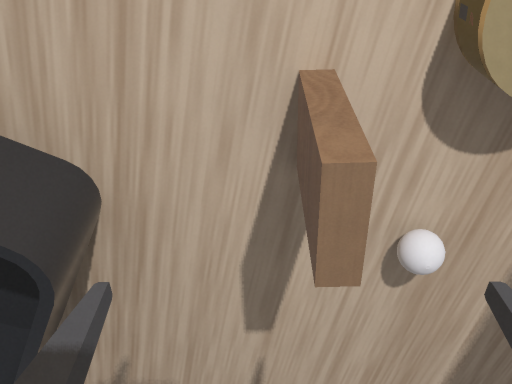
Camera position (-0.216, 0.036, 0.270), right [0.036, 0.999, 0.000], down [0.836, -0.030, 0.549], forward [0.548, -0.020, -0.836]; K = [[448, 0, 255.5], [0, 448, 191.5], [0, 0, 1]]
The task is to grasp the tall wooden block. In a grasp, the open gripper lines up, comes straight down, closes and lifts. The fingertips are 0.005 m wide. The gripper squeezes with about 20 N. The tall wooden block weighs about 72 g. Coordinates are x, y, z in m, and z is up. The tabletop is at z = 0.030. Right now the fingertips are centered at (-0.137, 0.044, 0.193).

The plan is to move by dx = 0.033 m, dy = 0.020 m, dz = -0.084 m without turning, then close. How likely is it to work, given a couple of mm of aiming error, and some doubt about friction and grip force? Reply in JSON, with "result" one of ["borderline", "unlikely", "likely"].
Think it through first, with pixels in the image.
Open fingertips: (225, 200) and (432, 200)
Their height above the table: 0.079 m
Way in: clear.
The fingers overlap it by 0.024 m from their tips.
Width at the pads: 0.019 m
Once gripped, the pads press on it head-on.
Weight: about 72 g
Center of mass: (325, 165), 0.002 m horizontally from the middle of where it's gripped
The pads can hold that.
Answer: {"result": "likely"}
